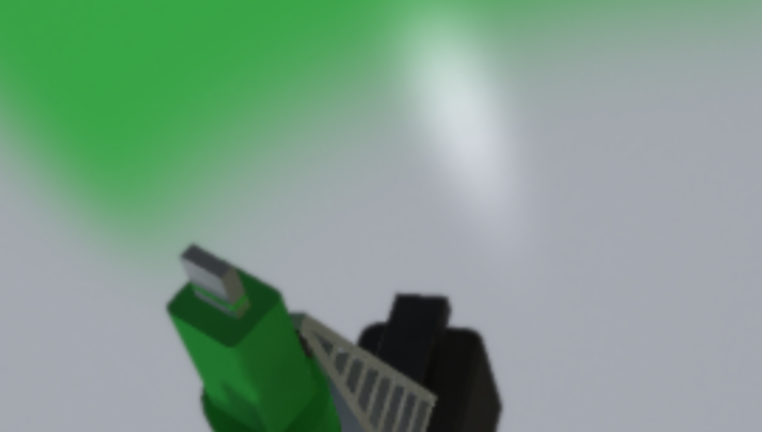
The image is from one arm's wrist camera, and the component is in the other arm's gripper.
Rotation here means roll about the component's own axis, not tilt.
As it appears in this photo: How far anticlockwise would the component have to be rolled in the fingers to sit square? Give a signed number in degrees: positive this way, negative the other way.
+23
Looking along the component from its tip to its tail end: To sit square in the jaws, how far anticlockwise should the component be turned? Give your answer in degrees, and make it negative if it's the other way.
+23
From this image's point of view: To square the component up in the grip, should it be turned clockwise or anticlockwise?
Anticlockwise
